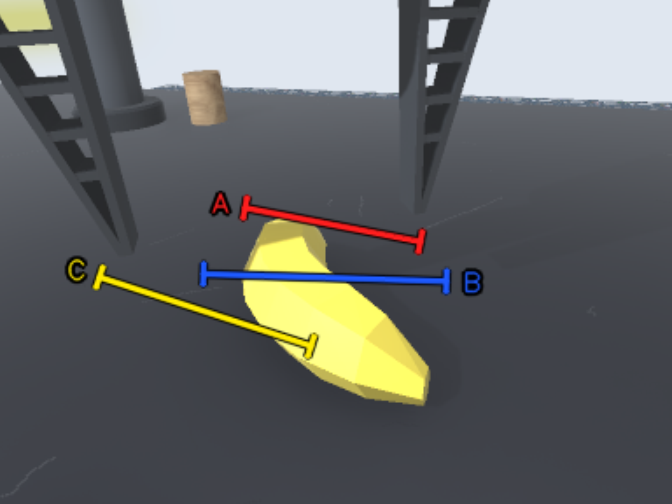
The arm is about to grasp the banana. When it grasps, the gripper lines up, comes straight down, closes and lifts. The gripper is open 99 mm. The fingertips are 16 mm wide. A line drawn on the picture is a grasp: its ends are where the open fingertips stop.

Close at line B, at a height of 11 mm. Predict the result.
It's held firmly, and lifts cleanly.
